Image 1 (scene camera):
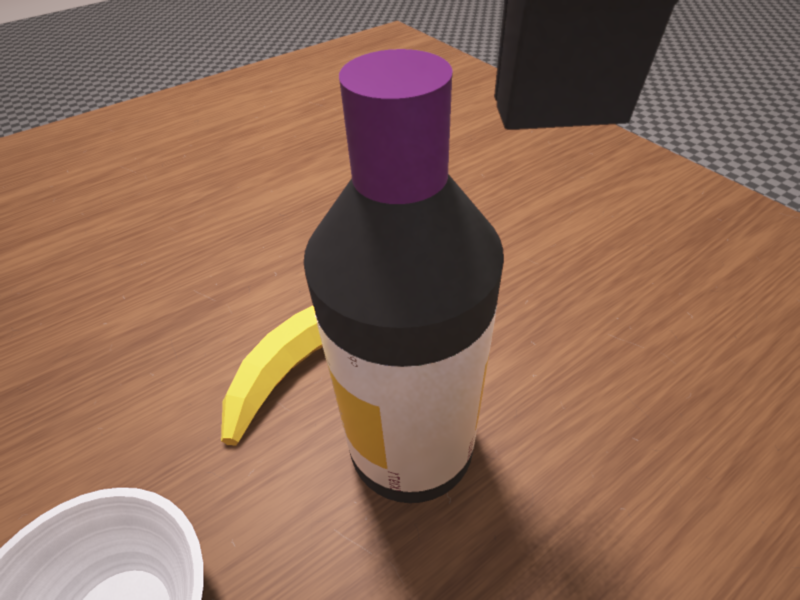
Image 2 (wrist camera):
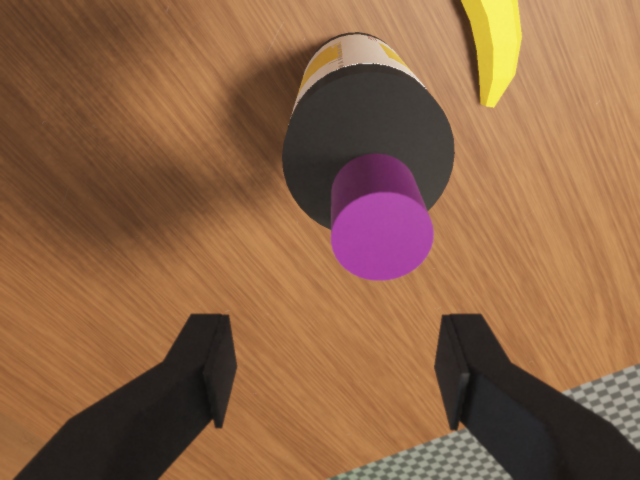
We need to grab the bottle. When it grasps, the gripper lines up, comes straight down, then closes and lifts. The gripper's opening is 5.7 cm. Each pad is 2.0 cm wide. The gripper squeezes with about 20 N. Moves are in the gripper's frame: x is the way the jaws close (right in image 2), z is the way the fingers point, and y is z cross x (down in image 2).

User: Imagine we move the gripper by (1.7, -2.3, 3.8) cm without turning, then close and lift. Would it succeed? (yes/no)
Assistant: yes

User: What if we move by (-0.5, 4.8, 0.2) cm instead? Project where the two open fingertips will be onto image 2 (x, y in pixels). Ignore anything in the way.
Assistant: (236, 442) and (405, 443)

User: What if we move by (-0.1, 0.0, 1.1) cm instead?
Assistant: (237, 315) and (427, 315)

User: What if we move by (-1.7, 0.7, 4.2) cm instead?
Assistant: (213, 276) and (366, 276)

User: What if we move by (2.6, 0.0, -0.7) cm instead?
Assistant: (326, 359) and (543, 360)
